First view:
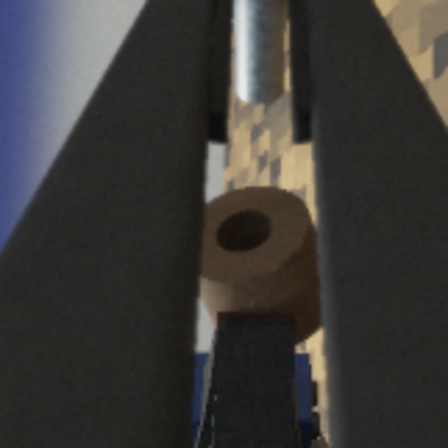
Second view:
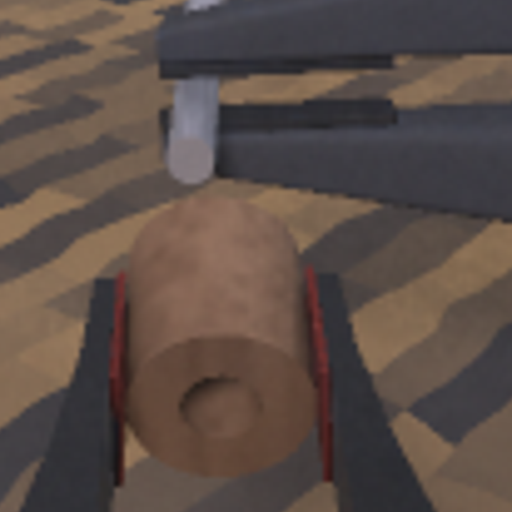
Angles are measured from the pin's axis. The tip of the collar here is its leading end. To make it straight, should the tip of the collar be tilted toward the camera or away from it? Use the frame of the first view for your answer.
The tip should be tilted 4° toward the camera.
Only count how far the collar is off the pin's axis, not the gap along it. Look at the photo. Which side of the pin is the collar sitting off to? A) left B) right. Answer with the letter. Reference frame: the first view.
A
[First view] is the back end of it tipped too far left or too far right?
right
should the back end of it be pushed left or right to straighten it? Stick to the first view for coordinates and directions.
left
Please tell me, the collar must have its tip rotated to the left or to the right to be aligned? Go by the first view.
To the right.
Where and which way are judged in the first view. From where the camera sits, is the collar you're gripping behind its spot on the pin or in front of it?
In front
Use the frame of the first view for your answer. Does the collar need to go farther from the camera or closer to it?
Farther from the camera, by 3.9 mm.
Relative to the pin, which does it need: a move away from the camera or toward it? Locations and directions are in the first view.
away
